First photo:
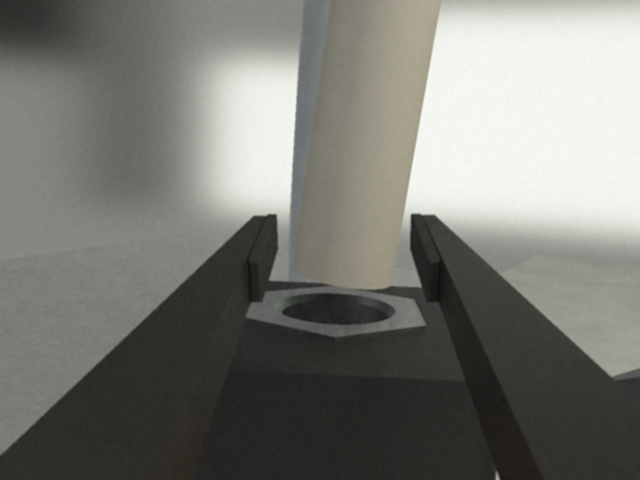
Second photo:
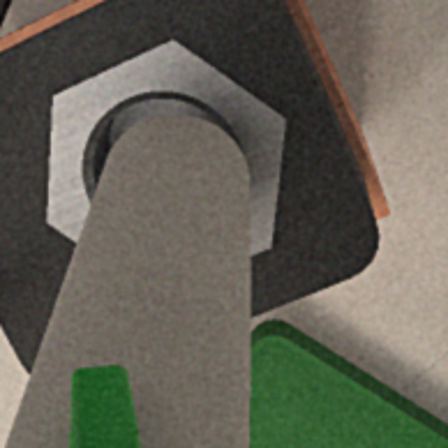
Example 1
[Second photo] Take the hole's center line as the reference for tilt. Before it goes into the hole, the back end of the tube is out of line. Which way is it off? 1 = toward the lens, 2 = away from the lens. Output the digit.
2
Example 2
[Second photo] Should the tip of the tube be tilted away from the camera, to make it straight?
Yes
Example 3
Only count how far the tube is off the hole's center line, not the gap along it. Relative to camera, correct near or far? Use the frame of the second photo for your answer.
Far
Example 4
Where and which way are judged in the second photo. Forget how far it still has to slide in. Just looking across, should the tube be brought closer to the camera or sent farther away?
farther away
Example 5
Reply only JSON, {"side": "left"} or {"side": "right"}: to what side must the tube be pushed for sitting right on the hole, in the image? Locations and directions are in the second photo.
{"side": "left"}
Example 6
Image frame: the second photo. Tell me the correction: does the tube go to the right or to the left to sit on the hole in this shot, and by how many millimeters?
To the left, 3 millimeters
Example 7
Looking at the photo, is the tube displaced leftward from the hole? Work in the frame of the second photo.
No
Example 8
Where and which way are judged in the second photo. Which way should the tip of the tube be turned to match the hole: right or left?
Right
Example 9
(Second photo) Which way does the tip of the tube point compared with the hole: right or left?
Left
